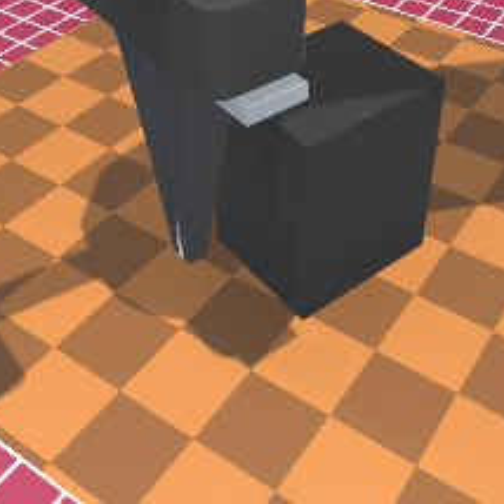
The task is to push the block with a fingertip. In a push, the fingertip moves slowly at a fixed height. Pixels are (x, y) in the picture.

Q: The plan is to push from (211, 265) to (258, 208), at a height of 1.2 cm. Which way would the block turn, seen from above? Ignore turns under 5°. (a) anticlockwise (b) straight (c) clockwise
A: c
